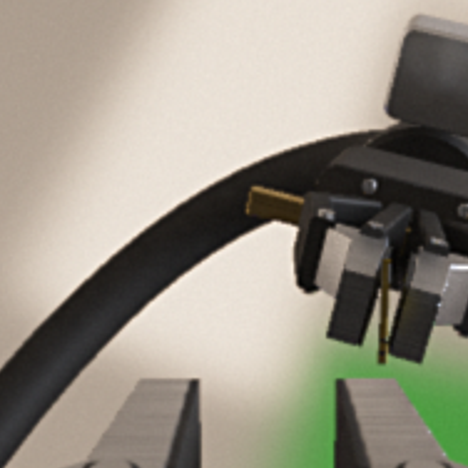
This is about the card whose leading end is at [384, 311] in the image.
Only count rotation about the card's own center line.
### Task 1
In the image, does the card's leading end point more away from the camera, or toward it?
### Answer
toward

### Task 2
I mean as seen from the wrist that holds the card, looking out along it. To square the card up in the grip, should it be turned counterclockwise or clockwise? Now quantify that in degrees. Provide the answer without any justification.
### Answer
13° counterclockwise
